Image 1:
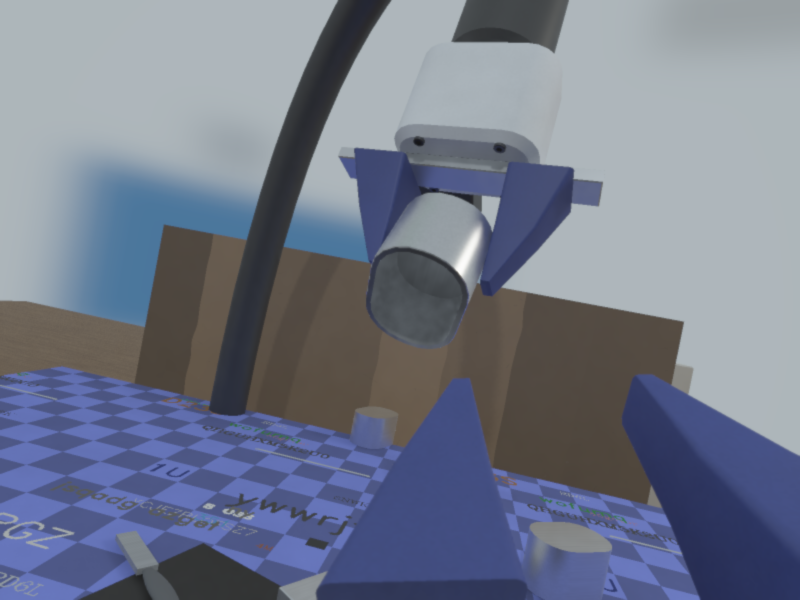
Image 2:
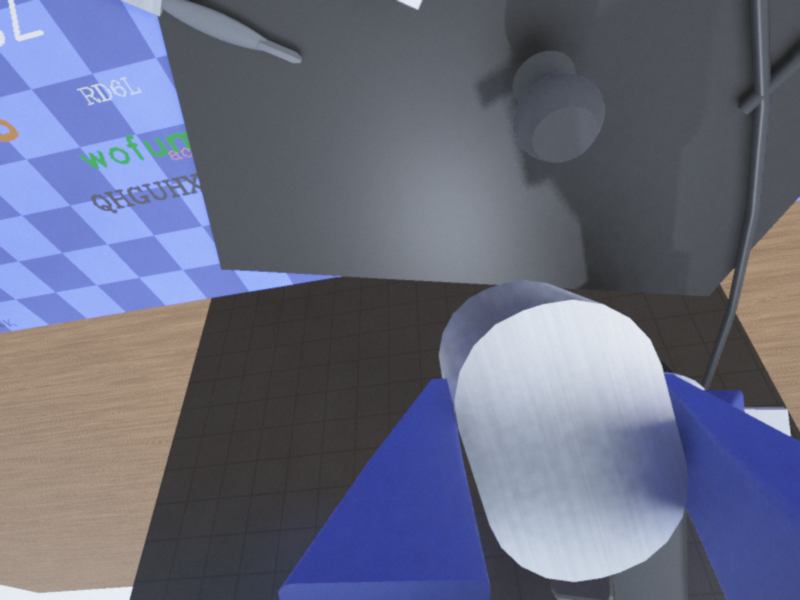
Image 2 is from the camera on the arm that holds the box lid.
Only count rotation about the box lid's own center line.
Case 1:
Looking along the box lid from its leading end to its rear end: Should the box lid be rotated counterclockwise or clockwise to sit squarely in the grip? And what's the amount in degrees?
17° counterclockwise
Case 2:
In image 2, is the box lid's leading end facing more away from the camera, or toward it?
Away
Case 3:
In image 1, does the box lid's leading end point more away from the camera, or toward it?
Toward
